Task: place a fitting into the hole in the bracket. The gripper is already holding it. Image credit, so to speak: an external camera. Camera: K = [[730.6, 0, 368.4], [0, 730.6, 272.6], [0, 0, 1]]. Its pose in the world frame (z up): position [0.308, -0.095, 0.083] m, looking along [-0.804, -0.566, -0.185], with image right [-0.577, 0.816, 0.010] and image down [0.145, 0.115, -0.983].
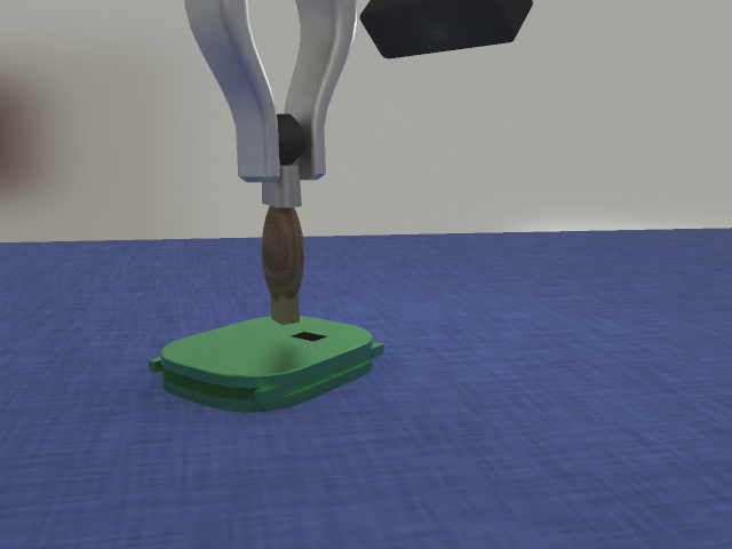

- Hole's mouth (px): (308, 336)
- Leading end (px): (285, 320)
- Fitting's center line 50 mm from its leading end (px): (280, 179)
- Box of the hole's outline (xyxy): [289, 331, 328, 341]
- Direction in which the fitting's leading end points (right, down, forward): [0.01, 0.98, 0.21]
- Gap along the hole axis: 5.8 mm
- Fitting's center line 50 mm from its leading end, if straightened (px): (283, 179)
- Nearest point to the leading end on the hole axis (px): (308, 320)
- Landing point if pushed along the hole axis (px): (285, 336)
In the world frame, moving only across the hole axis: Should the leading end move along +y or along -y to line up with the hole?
+y
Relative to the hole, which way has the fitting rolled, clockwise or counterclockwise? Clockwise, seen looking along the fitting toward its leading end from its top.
Clockwise
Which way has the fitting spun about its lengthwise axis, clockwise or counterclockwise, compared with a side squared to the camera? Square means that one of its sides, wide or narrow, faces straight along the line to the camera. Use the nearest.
Counterclockwise
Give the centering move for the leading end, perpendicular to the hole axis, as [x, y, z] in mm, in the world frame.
[-5.1, 6.6, 0.0]
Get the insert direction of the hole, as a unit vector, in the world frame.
[0.00, 0.00, -1.00]
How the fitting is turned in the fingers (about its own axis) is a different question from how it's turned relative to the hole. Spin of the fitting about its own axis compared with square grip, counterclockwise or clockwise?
Clockwise
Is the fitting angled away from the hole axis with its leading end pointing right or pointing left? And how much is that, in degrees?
Right, 1°
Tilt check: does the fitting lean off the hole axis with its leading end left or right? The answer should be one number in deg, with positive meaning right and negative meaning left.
+1
